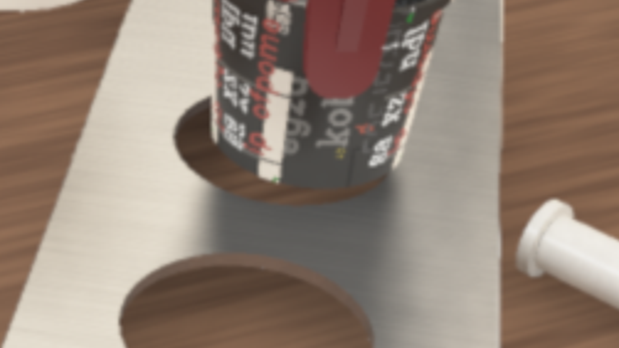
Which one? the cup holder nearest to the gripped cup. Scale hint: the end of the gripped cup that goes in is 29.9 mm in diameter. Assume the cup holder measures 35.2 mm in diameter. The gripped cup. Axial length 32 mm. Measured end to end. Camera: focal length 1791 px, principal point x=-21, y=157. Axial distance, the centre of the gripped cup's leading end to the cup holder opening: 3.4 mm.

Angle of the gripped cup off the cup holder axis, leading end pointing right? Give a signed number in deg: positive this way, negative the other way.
0
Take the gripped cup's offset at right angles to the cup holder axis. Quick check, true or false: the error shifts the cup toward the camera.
True
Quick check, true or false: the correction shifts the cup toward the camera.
False
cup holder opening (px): x=282, y=142
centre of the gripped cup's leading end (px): x=307, y=135
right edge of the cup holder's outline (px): x=394, y=156
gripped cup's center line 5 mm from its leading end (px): x=311, y=108
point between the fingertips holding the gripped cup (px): x=308, y=24
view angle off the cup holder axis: 58°
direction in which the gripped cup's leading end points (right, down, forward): [-0.02, 0.84, 0.55]
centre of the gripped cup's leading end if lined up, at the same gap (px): x=285, y=124
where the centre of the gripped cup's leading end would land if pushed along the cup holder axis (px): x=304, y=153
